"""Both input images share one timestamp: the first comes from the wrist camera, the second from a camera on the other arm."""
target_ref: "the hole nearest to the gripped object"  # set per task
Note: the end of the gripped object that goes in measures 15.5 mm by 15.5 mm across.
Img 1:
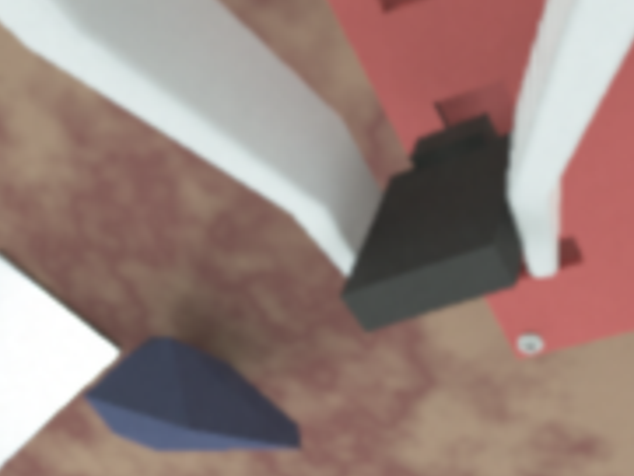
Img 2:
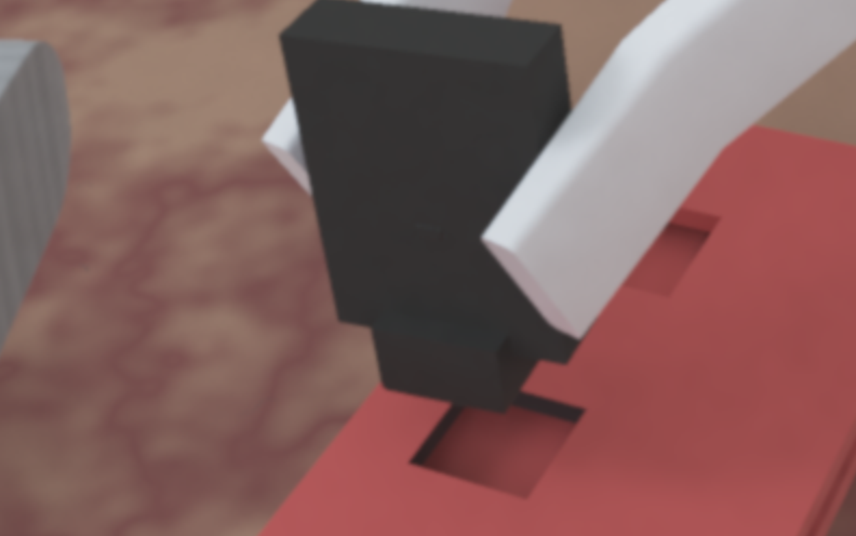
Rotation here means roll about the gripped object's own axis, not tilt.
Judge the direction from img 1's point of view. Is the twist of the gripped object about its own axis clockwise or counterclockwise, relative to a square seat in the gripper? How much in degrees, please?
18 deg counterclockwise
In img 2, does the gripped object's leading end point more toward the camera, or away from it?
away
